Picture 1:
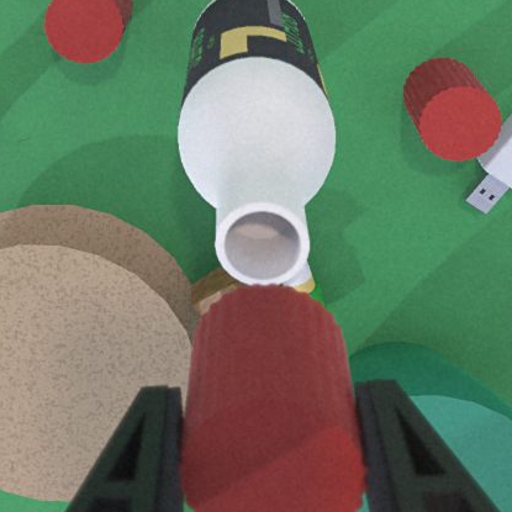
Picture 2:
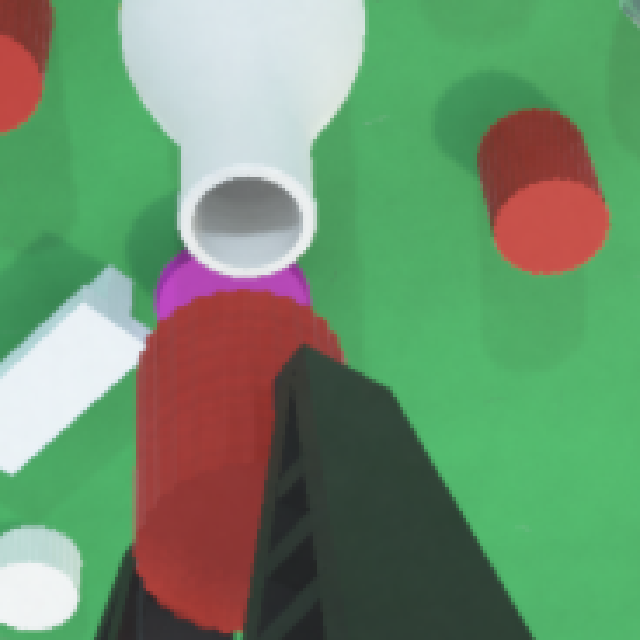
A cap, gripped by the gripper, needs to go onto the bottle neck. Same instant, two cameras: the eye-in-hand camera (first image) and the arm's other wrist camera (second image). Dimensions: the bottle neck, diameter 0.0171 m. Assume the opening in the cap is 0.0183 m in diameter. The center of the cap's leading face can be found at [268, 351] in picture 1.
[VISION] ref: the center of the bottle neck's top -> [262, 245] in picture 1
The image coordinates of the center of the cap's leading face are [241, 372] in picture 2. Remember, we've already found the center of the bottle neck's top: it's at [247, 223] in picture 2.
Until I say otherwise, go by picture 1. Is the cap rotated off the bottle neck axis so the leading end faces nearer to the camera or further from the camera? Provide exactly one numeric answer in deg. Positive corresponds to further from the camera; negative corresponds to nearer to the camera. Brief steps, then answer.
Leading end at [268, 351]
20 mm back along its center line: [270, 439]
If it were straight, that would be at [273, 442]
The difference has a component of 3.3 px nearer to the camera
At about 6.39 px/mm, that's 3.3 / 6.39 = 0.5 mm
Its back end leans asin(0.5 / 20) = 1° that way, so its leading end points further from the camera
Answer: +1

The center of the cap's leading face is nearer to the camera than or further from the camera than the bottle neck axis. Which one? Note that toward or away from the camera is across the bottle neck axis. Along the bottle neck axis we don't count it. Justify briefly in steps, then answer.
Picture 1: leading end at [268, 351], bottle neck at [262, 245]
Picture 2: leading end at [241, 372], bottle neck at [247, 223]
Let g be the gap along the axis, d the offset away from picture 1's camera, and s the offset to the right in picture 1
s ≈ 0.0 mm
In picture 1 it looks 15.7 mm out along the axis: 0.48 g + 0.88 d = 15.7
In picture 2 it looks 16.4 mm out along the axis: 0.57 g - 0.47 d + 0.68 s = 16.4
Solving: g = 30.0 mm, d = 1.5 mm
Answer: further
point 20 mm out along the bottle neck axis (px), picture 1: [265, 306]
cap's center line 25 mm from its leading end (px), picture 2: [251, 534]
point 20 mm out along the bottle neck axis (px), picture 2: [249, 321]
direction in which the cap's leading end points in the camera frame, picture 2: [-0.05, -0.54, 0.84]
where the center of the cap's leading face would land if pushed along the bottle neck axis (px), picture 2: [238, 218]
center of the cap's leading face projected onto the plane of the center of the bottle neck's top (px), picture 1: [262, 252]
